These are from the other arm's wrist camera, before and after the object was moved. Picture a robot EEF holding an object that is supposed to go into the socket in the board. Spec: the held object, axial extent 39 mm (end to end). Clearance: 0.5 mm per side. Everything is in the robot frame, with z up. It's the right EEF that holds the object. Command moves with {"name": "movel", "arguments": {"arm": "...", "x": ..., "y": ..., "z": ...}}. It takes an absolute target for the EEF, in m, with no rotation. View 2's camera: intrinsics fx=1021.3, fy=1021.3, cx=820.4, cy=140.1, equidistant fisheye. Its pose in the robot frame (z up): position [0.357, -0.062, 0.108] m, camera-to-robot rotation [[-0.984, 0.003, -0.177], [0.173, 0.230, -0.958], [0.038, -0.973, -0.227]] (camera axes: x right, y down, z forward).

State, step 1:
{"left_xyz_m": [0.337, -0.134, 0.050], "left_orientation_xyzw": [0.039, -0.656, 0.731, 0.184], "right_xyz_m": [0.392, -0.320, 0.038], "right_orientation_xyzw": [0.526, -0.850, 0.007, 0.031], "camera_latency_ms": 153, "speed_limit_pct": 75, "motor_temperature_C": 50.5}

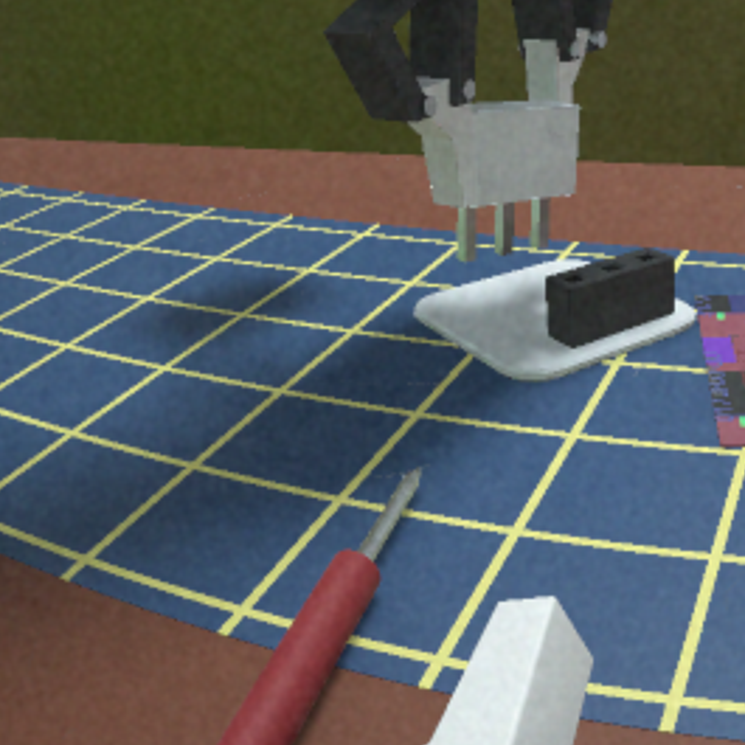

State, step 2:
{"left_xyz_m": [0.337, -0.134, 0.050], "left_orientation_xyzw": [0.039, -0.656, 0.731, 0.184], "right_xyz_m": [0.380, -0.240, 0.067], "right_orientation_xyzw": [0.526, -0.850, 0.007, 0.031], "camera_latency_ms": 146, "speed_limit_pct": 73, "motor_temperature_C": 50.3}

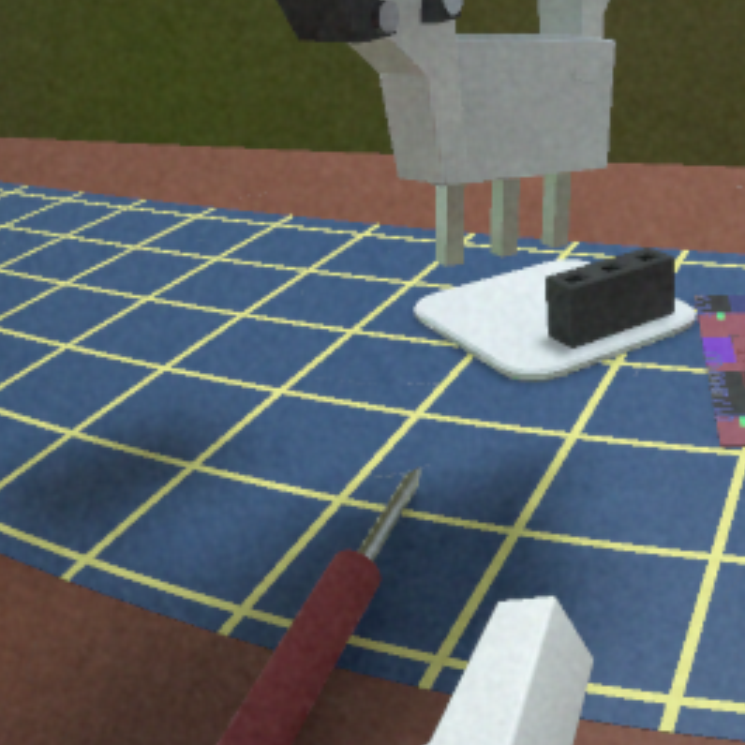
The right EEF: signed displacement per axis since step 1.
[-0.012, 0.080, 0.029]
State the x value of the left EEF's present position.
0.337 m
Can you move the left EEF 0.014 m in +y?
{"name": "movel", "arguments": {"arm": "left", "x": 0.337, "y": -0.120, "z": 0.050}}
